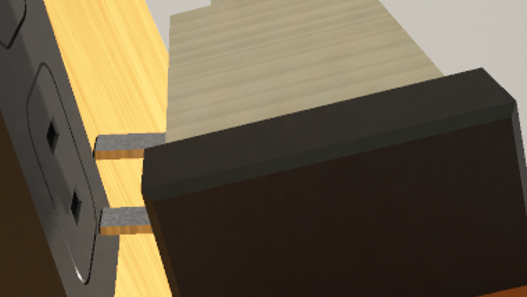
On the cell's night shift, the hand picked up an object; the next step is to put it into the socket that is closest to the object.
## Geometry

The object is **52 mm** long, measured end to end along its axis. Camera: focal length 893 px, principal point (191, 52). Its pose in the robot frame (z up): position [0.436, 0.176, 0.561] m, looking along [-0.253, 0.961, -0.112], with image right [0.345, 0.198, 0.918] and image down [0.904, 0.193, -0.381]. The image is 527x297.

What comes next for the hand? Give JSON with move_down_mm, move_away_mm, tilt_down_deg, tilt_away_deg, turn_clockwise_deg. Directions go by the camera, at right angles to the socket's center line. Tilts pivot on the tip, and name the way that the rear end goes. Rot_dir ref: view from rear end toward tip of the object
{"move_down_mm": -3.4, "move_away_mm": 2.0, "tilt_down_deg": -11, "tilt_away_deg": -5, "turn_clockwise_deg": -2}
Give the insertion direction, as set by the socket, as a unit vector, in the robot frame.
[-0.13, -0.09, -0.99]
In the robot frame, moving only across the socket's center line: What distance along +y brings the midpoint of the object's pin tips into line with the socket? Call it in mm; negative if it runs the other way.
1.6
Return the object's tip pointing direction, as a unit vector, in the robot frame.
[-0.31, -0.20, -0.93]
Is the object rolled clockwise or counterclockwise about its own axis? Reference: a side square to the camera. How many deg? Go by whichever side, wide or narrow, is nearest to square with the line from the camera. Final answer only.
26° counterclockwise
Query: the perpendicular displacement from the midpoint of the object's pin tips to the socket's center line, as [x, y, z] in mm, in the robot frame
[-3.6, 1.6, 0.3]
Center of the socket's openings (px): (64, 170)
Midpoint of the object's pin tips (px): (97, 184)
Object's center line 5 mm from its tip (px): (129, 183)
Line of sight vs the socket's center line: 77°
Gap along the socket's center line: 4.9 mm
